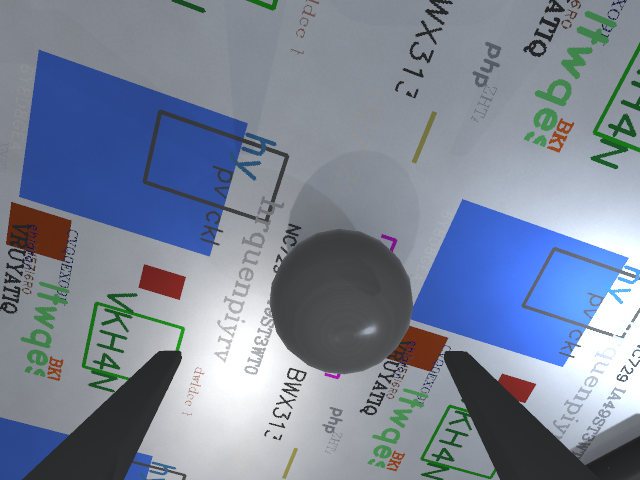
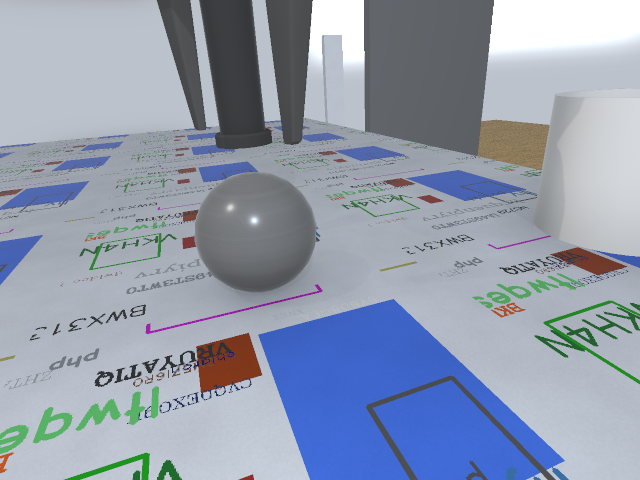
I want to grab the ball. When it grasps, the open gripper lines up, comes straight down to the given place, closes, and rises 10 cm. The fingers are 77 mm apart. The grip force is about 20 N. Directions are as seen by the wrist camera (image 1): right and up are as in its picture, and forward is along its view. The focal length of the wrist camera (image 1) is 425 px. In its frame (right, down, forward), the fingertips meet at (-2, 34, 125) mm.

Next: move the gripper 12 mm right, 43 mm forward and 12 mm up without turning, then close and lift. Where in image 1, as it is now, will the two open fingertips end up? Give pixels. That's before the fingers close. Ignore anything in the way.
(247, 296) and (441, 296)

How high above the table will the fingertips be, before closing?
25 mm

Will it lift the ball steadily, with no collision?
Yes

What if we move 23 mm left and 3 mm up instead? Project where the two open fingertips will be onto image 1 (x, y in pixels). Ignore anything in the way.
(101, 346) and (364, 346)

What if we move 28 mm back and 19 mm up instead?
(140, 307) and (480, 308)
